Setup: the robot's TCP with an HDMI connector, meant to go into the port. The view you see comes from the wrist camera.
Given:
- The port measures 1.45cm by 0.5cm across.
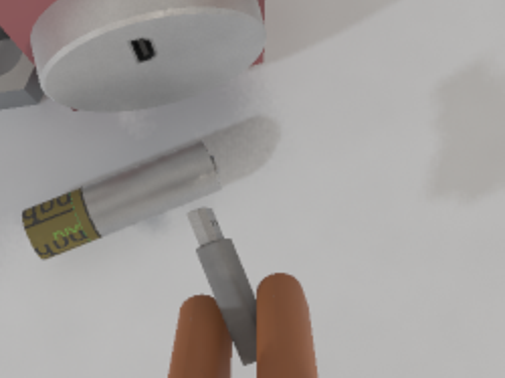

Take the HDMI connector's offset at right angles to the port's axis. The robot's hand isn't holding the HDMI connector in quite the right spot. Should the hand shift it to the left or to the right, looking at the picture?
It should shift it to the left.

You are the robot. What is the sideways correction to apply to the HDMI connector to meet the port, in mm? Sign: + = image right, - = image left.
-3.9 mm

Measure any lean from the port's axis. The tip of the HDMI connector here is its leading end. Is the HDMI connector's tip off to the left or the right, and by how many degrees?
The left, 8°

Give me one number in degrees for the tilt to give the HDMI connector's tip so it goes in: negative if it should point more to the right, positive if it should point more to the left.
-8°

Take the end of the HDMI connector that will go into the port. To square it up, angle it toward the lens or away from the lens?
Away from the lens

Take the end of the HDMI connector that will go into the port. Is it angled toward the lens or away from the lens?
Toward the lens
